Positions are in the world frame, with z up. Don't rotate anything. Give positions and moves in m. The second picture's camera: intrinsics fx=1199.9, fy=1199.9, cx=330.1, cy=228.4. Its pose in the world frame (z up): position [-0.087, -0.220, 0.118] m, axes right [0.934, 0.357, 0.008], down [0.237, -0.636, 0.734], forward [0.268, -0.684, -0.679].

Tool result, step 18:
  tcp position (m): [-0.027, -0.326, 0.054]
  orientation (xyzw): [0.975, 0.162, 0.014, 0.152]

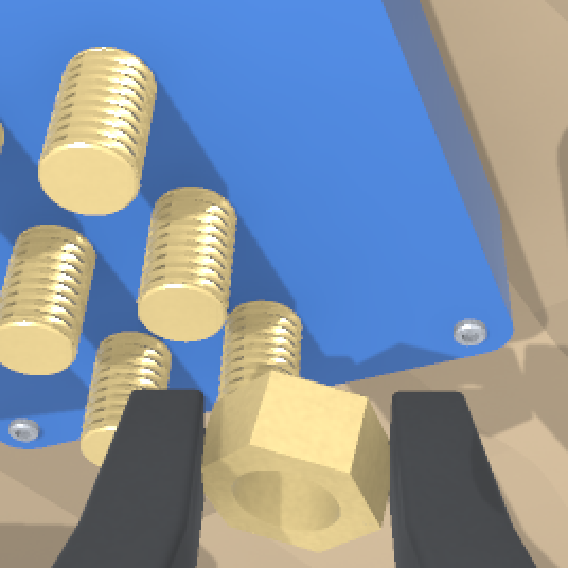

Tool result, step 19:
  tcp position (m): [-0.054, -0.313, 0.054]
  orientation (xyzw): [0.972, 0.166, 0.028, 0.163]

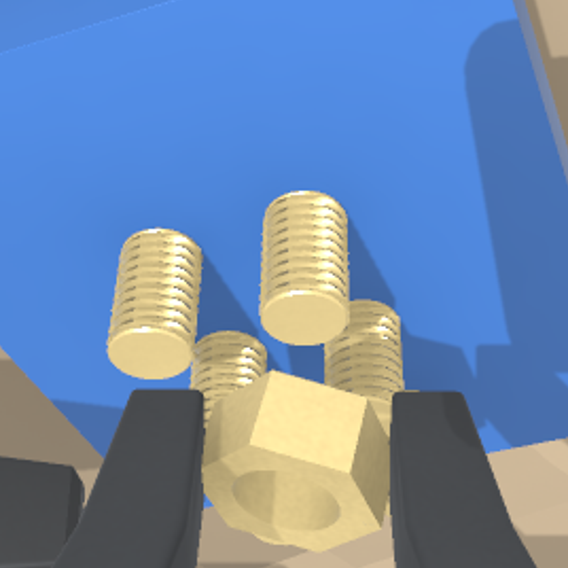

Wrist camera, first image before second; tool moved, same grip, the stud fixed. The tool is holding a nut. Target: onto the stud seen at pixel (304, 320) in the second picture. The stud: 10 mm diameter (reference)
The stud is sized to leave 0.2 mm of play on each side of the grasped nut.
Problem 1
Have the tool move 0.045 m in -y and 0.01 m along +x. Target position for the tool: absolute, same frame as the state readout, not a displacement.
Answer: [-0.044, -0.358, 0.054]
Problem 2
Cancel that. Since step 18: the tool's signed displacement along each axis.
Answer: [-0.027, 0.013, 0.000]
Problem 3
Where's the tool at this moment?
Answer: [-0.054, -0.313, 0.054]
